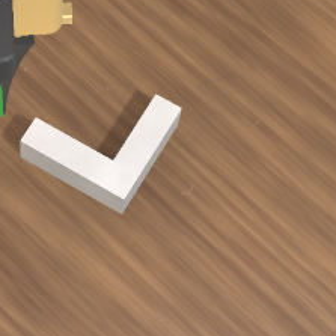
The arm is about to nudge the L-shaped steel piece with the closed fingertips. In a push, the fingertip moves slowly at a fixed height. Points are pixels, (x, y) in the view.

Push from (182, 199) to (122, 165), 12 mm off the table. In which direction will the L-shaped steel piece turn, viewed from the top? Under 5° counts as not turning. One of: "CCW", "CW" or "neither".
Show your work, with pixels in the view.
In the view, it goes mostly left.
The center of mass is at (106, 156).
The push's line passes through the center of mass.
Pushing left, through the center of mass, slides it with almost no turn.
Answer: neither
